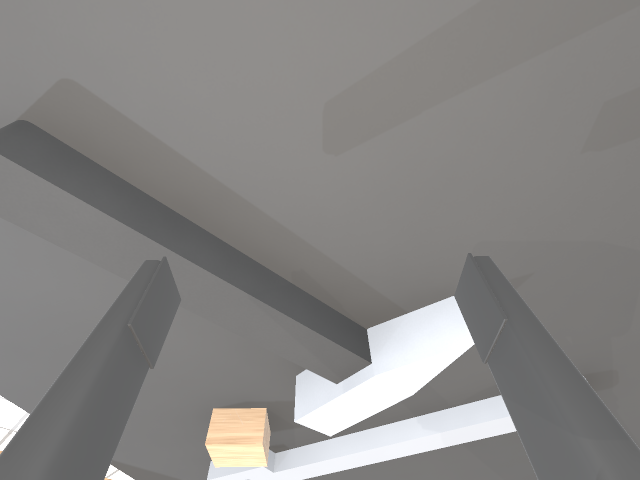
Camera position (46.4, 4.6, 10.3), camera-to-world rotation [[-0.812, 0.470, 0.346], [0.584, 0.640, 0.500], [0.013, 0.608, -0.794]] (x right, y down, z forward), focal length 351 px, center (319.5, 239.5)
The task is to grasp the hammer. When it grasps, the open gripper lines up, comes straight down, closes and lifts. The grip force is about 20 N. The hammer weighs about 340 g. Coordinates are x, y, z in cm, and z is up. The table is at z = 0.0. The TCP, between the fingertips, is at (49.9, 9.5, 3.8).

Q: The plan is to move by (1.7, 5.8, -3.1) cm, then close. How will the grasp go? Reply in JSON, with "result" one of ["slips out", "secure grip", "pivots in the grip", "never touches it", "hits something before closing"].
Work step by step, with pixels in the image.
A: Open fingertips: (278, 325) and (449, 323)
Their height above the table: 0.7 cm
Way in: a finger hits the hammer at (467, 343).
Answer: {"result": "hits something before closing"}
